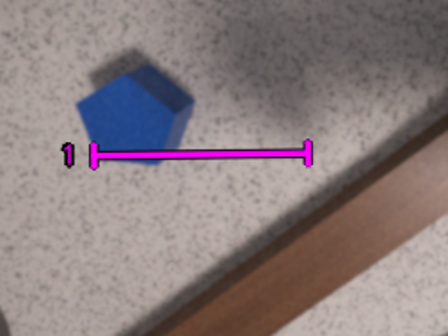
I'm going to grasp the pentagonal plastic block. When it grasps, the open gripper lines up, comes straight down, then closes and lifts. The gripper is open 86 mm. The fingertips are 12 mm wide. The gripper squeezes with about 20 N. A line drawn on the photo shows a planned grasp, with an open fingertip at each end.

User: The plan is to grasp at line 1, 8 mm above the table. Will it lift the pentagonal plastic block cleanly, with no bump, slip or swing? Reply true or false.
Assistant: false
